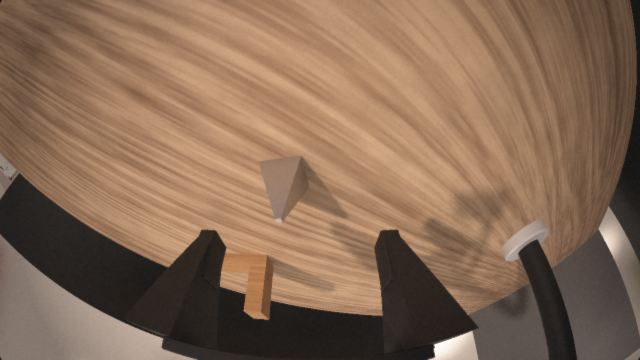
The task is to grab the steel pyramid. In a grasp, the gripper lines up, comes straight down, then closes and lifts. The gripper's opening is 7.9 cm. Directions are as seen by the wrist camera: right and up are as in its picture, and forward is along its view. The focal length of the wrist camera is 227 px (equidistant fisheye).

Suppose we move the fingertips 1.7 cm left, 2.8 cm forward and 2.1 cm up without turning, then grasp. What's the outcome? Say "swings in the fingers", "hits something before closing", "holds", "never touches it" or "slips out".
holds

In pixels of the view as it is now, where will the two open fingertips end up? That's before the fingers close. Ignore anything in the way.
(214, 194) and (338, 194)

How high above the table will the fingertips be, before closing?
2.4 cm
